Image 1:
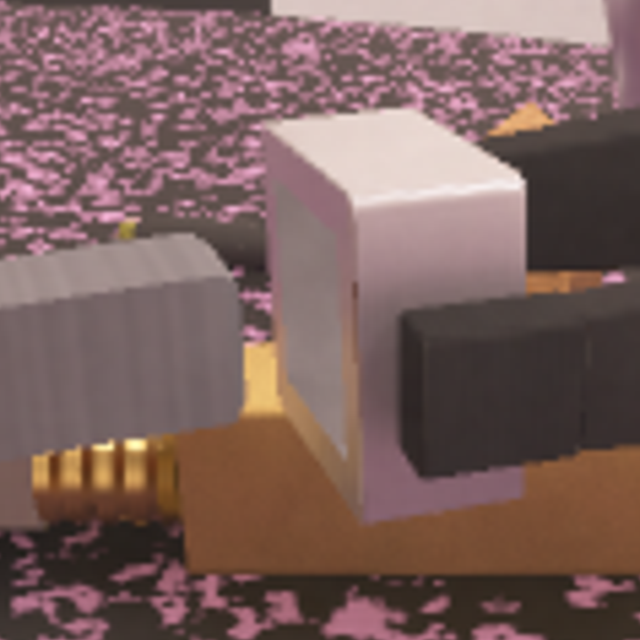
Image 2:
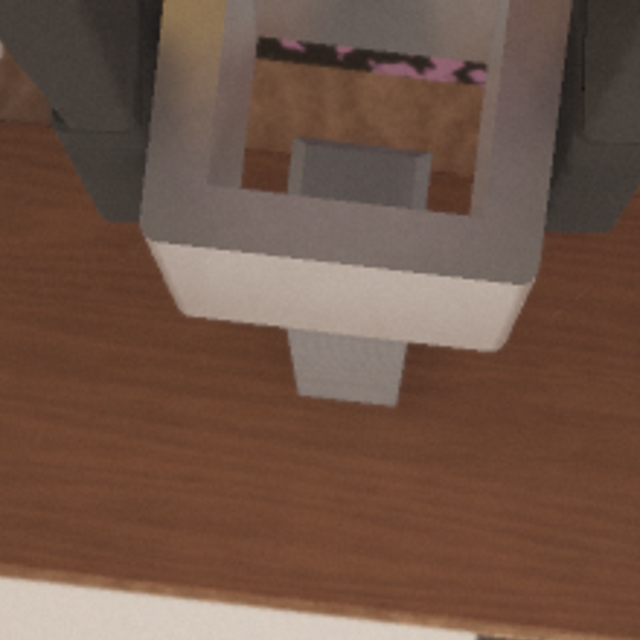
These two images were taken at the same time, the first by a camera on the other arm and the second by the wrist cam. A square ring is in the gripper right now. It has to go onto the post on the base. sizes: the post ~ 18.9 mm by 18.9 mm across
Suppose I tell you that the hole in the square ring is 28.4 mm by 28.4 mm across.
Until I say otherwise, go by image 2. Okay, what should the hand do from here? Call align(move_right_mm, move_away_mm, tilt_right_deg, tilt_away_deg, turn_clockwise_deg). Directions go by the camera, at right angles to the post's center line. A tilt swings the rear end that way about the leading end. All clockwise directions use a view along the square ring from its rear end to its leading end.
align(-0.4, 0.0, 0, 0, 0)

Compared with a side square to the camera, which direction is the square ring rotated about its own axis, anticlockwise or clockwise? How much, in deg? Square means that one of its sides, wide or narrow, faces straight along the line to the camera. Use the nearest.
clockwise, 6°

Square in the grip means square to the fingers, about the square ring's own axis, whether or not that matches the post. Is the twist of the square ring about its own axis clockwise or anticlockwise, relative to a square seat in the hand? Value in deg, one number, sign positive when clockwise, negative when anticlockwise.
5
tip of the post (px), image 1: x=229, y=322
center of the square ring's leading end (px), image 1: x=309, y=313
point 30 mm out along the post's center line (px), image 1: x=458, y=292
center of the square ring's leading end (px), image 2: x=359, y=166
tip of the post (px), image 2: x=354, y=207
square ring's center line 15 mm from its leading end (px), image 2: x=360, y=92
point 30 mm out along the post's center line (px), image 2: x=356, y=63
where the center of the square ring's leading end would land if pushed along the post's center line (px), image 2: x=358, y=207
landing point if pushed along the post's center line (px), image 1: x=229, y=324

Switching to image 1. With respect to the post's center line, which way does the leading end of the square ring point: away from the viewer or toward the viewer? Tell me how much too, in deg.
0°
